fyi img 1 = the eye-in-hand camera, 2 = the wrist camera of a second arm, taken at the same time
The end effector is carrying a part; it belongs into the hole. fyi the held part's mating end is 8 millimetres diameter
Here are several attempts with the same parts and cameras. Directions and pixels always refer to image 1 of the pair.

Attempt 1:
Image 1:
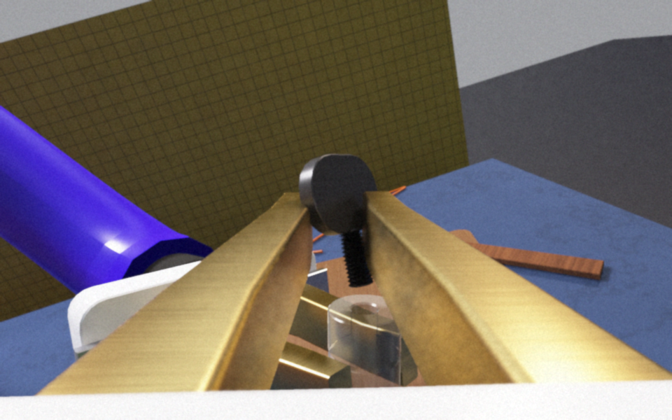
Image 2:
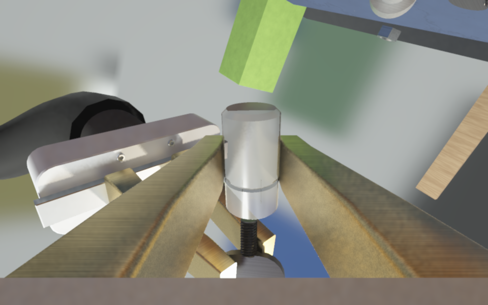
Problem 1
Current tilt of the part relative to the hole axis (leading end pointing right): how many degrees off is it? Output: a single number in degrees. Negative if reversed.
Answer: 11.6

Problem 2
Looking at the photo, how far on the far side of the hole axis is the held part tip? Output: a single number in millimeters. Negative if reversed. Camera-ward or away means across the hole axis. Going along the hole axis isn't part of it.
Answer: -1

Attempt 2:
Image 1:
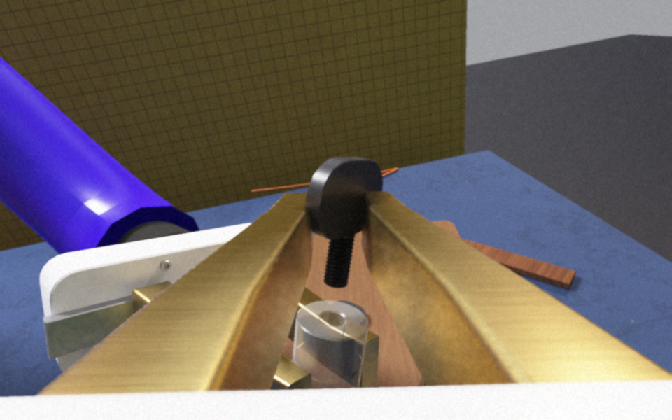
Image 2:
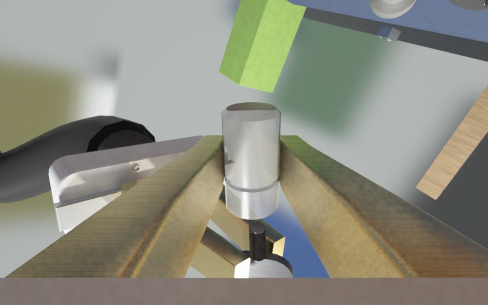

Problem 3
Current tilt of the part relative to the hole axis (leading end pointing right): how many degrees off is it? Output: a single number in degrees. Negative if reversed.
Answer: -1.2

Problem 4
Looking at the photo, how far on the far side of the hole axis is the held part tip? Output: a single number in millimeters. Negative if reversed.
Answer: 4

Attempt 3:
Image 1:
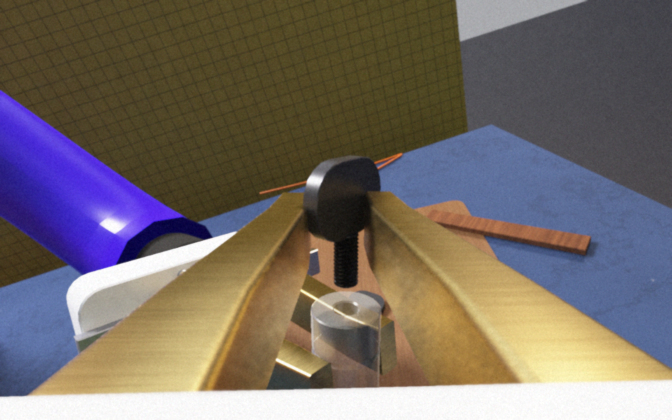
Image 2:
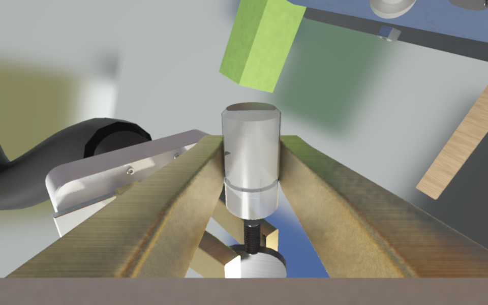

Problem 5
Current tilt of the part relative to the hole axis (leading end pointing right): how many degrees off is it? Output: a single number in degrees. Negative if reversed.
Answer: 0.0

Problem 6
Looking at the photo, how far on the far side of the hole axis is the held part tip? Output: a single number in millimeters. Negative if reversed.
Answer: 0

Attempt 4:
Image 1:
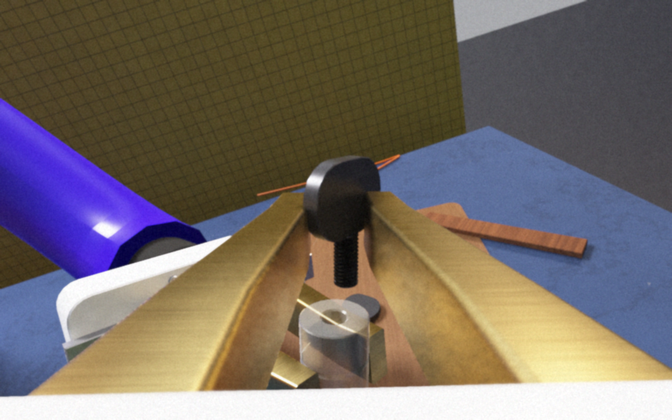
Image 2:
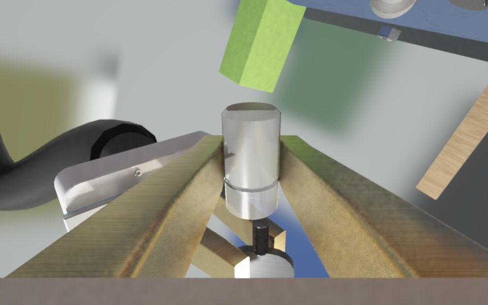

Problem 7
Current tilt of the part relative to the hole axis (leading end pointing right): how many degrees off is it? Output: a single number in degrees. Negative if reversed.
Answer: -0.1

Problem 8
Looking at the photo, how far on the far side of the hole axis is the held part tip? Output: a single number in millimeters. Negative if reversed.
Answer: 2

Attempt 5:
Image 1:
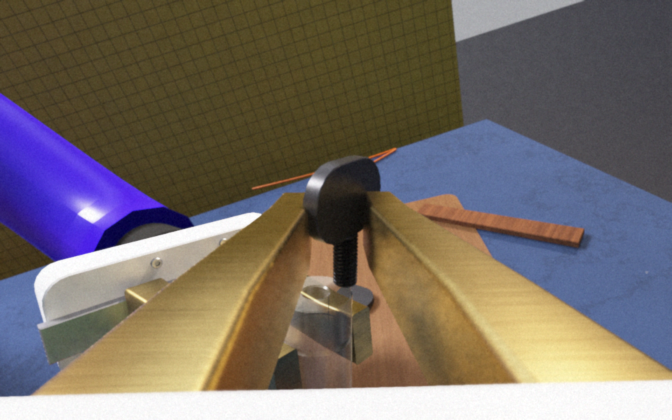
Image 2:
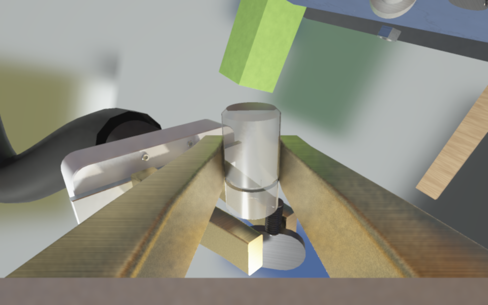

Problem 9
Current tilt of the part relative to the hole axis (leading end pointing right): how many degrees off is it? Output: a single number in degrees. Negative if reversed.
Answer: -0.2

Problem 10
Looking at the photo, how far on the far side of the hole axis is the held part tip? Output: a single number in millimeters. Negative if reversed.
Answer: 5
